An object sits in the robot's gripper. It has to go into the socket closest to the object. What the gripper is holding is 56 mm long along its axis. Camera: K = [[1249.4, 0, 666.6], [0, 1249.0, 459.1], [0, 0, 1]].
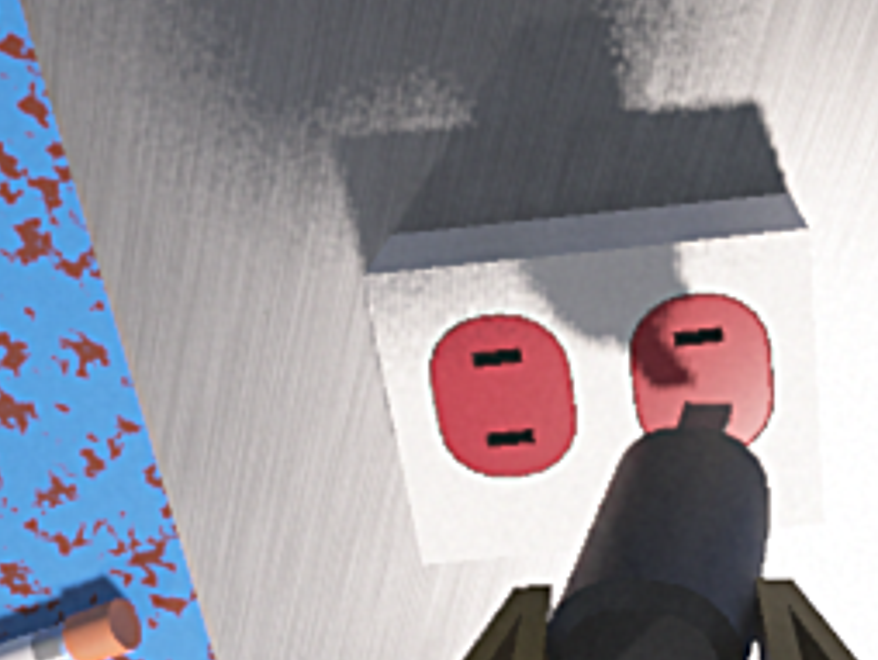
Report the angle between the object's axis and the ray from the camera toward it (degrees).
25.5°
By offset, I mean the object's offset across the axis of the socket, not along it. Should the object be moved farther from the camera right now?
No
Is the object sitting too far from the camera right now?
Yes
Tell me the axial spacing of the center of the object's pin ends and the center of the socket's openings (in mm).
16 mm
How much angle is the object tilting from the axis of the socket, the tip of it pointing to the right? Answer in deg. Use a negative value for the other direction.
+9.8
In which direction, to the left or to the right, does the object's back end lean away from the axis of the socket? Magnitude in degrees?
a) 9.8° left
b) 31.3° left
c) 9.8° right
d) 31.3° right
a
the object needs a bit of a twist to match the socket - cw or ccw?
ccw
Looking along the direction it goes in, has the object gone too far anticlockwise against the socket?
No
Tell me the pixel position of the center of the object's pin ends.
(709, 449)
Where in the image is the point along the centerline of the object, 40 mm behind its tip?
(665, 605)
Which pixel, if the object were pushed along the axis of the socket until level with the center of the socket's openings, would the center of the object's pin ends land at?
(703, 405)
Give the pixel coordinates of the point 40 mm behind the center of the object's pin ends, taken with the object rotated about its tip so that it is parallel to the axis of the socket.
(730, 603)
